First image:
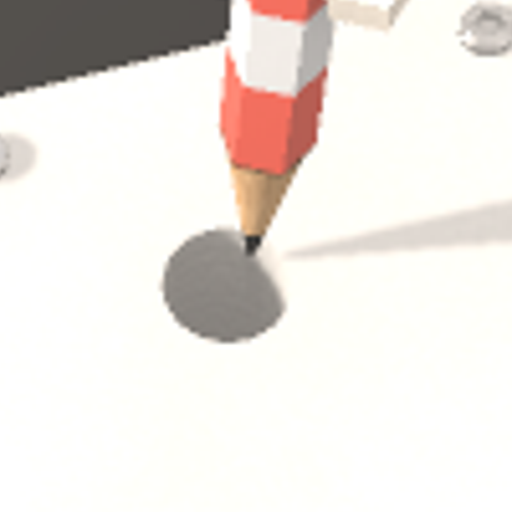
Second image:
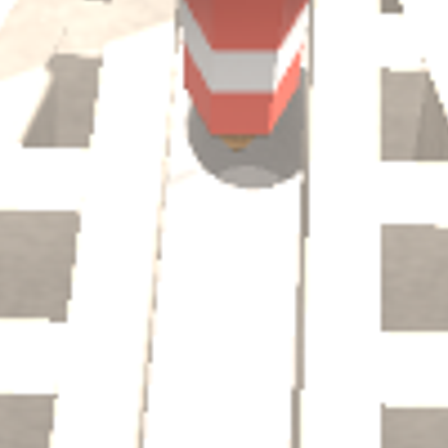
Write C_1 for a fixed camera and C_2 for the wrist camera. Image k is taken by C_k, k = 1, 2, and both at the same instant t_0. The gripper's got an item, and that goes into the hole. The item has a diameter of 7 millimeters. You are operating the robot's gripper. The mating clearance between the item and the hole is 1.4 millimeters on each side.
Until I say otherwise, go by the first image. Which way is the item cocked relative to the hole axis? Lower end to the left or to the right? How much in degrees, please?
0°
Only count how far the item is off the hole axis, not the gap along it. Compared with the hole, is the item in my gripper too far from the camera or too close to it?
It's too far from the camera.
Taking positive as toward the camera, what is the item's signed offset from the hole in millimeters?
-2.2 mm
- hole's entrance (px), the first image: [226, 285]
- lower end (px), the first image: [251, 251]
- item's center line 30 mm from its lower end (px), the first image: [281, 26]
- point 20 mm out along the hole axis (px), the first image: [244, 144]
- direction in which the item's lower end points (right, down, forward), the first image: [0.03, 0.34, 0.94]
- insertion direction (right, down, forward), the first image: [0.03, 0.34, 0.94]
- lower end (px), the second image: [236, 147]
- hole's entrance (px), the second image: [255, 117]
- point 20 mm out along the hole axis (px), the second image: [262, 38]
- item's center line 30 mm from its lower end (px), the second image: [244, 23]
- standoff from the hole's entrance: 1.5 mm
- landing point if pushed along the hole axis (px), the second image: [236, 152]
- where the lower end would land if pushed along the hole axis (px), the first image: [250, 261]
